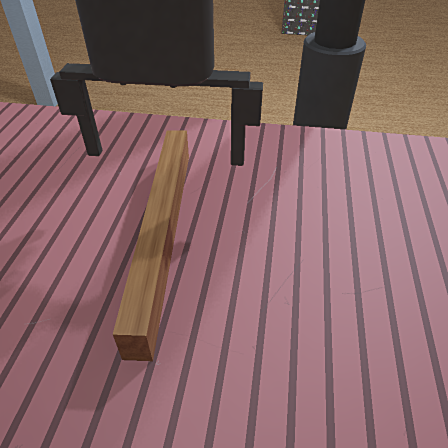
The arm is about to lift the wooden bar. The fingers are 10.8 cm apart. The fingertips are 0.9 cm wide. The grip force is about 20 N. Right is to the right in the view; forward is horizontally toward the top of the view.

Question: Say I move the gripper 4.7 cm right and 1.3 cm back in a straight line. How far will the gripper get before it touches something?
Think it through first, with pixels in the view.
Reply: Path of the gripper's tip: (165, 157) to (222, 167)
Height above the table: 5.2 cm to 5.2 cm
Nothing is in the way.
Answer: All the way
